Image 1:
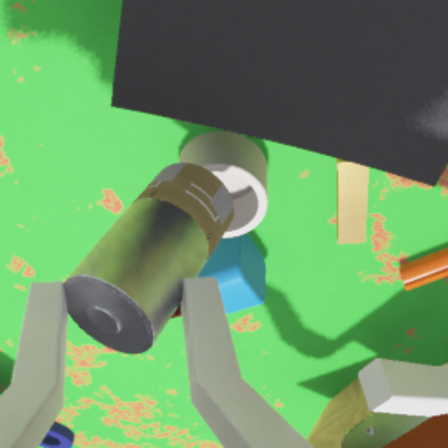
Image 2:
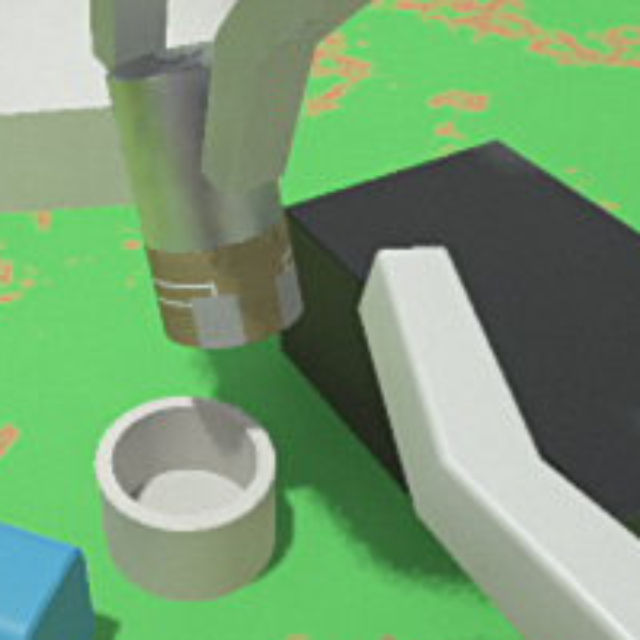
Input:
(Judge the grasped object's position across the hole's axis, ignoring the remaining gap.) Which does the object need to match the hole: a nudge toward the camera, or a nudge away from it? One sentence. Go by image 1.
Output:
It needs a nudge away from the camera.

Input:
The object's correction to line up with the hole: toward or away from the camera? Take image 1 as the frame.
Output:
Away

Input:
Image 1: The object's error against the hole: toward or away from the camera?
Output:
Toward

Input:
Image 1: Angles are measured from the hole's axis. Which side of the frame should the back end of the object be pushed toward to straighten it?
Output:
Right

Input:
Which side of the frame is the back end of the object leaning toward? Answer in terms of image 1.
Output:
Left

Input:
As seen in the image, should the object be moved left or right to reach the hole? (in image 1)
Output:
Right
